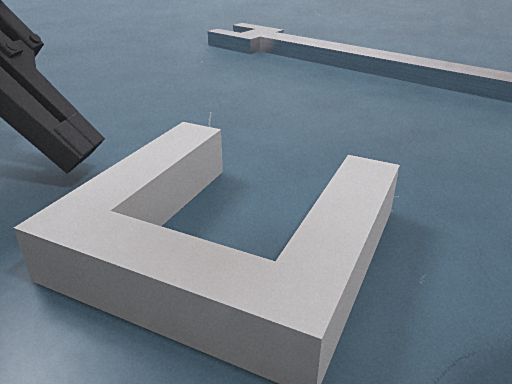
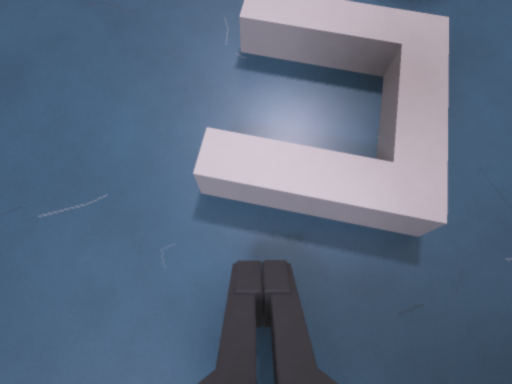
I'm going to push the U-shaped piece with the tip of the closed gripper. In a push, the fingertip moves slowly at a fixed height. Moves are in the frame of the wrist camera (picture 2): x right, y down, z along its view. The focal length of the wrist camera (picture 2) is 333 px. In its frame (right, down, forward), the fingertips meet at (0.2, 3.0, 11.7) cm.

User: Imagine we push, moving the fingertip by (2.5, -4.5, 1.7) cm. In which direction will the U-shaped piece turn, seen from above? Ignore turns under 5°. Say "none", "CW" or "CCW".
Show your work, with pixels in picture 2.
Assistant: The push goes from (261, 277) to (323, 155).
In picture 2, it goes mostly up.
The center of mass is at (347, 106).
The push's line passes through the center of mass.
Pushing up, through the center of mass, slides it with almost no turn.
Answer: none

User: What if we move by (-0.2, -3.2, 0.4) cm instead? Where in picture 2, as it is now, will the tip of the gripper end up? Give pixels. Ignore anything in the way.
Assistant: (255, 185)

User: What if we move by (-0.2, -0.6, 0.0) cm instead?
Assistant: (256, 259)
